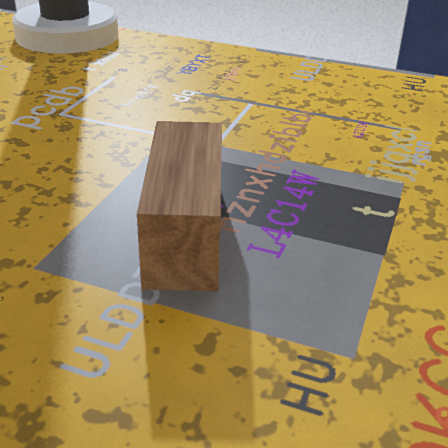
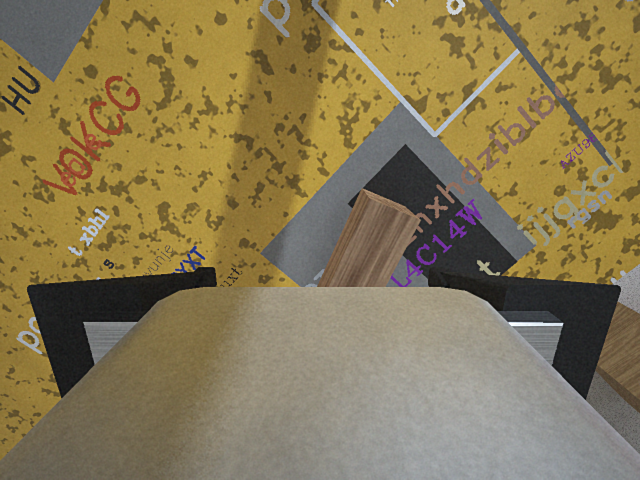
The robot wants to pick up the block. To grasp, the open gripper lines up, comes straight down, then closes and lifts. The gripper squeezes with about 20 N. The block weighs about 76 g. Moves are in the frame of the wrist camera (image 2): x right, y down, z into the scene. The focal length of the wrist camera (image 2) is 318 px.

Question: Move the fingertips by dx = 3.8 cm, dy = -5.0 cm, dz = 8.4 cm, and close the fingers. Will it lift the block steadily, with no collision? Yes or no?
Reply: No
